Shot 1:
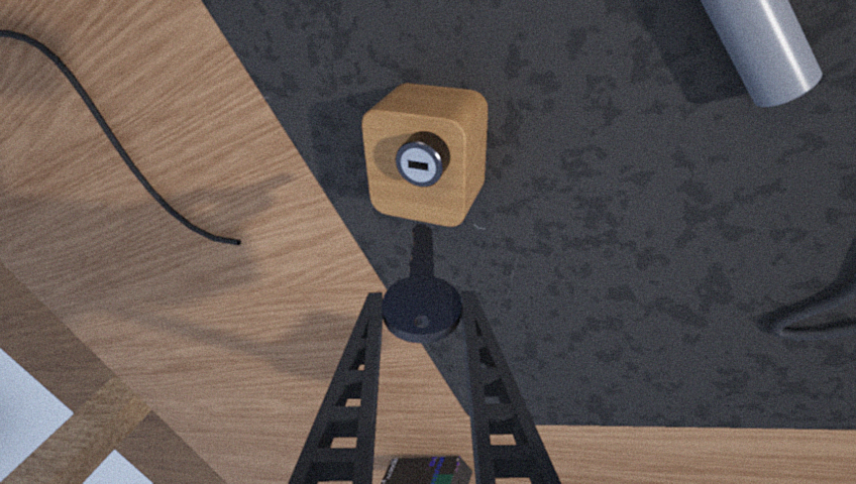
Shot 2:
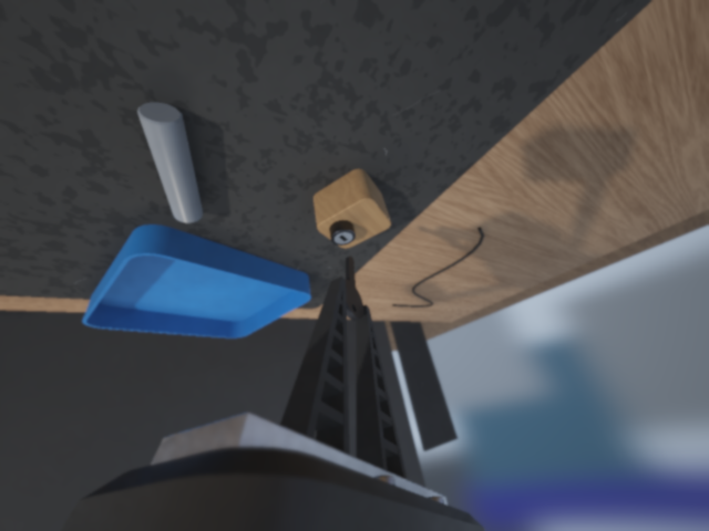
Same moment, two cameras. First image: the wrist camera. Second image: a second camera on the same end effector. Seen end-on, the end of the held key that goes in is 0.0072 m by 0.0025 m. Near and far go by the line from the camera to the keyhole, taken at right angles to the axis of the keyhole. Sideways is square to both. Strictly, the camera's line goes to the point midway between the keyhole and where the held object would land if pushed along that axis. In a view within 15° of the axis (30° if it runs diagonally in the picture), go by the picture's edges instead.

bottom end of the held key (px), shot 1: [420, 226]
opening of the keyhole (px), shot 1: [418, 165]
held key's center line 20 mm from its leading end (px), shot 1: [421, 269]
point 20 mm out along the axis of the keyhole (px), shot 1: [395, 193]
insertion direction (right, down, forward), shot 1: [0.35, -0.57, 0.74]
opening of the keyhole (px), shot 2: [343, 238]
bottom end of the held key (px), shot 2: [350, 258]
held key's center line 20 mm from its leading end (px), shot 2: [350, 280]
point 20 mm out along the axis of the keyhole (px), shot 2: [348, 262]
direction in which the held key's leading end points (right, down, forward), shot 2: [-0.02, -0.64, 0.77]
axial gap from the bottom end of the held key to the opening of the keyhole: 25.1 mm
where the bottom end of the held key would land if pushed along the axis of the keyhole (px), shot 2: [344, 226]
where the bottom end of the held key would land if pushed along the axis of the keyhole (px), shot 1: [446, 188]
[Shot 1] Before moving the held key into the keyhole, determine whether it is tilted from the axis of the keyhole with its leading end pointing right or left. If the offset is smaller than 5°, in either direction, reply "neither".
left
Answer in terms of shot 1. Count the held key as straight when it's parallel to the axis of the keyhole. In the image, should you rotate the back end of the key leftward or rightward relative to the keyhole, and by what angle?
Leftward, 19.8°
